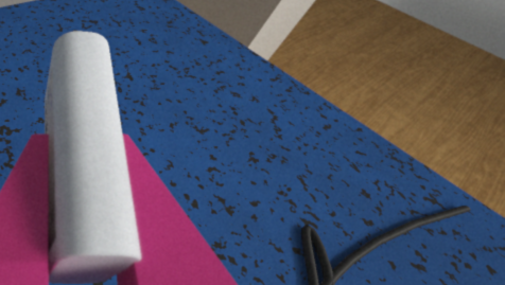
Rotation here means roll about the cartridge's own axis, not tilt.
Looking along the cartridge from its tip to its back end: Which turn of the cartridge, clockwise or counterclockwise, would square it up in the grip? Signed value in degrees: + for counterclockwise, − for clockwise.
-6.8

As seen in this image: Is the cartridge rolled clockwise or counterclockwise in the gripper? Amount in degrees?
clockwise, 6.8°

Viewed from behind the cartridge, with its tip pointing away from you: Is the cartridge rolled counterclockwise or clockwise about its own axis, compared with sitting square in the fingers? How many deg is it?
clockwise, 6.8°
